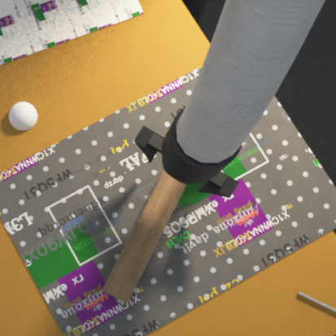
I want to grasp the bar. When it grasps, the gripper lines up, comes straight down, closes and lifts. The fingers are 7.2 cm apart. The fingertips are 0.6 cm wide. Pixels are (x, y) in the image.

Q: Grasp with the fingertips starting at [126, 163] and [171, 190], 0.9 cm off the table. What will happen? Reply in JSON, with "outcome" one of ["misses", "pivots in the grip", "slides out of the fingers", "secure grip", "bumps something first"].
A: {"outcome": "bumps something first"}
